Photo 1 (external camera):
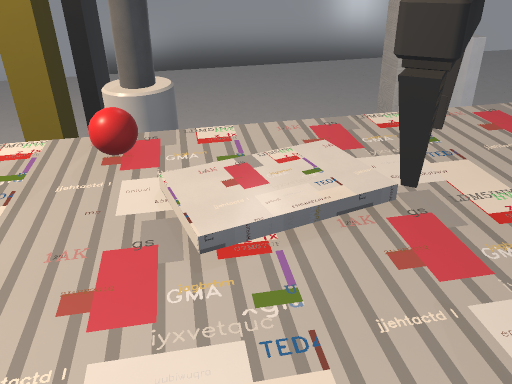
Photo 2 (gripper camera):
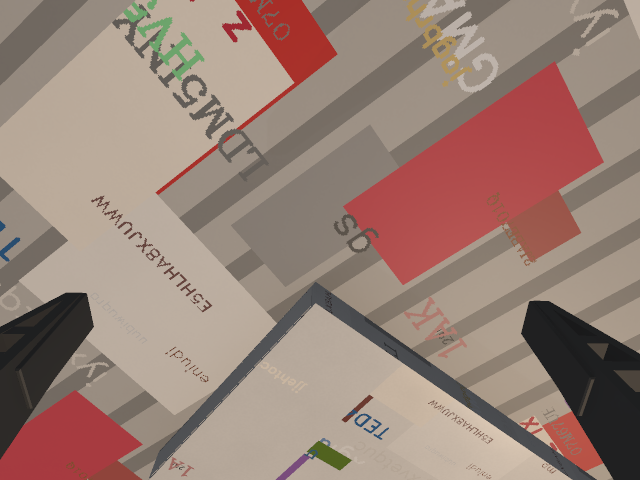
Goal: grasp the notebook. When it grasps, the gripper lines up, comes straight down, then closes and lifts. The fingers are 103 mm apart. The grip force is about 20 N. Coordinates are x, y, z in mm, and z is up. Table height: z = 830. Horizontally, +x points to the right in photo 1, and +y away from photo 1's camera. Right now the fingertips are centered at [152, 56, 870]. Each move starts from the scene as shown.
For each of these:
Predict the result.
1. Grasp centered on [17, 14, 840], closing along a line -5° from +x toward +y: It slips out as the fingers close.
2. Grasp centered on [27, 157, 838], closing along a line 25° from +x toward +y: The fingers miss it, and close on air.
